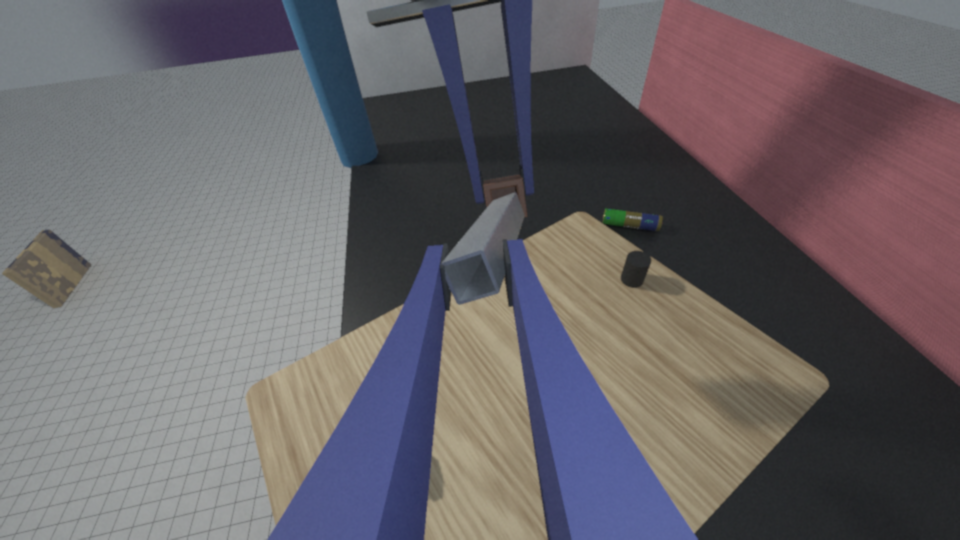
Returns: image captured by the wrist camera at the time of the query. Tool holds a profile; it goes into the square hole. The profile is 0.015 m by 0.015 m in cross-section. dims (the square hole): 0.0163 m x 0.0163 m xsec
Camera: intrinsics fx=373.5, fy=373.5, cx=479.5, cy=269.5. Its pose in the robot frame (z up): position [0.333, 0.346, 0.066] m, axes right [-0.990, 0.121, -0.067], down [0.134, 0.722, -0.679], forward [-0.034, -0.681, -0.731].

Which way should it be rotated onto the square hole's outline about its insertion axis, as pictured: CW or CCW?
CW

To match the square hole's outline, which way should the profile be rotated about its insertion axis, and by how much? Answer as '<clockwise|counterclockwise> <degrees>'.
clockwise 12

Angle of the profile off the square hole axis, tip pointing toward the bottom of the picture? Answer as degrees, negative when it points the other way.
-1

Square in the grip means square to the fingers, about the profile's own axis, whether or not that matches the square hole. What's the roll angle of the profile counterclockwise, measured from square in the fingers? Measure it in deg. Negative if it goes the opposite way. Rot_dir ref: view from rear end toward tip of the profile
+18

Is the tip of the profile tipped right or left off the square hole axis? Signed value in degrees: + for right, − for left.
+10

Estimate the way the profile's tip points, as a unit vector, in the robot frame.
[-0.26, -0.86, -0.45]

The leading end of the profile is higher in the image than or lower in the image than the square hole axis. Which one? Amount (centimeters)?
0.00 cm

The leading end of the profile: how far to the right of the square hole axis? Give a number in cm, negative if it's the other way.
0.00

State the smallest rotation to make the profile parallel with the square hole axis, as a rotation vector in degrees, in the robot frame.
[0, -5, 9]
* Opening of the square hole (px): (505, 201)
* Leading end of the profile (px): (508, 208)
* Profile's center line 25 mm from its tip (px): (502, 218)
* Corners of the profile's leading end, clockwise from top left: (491, 201), (516, 191), (525, 216), (500, 225)
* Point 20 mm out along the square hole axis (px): (507, 206)
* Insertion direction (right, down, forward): [0.01, -0.34, 0.94]

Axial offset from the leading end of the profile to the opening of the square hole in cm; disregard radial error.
Unclear when looking along the axis: roughly 0.50 to 3.10 cm. A look from the side would help.
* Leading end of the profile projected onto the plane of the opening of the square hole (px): (505, 201)
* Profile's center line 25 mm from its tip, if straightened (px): (511, 218)
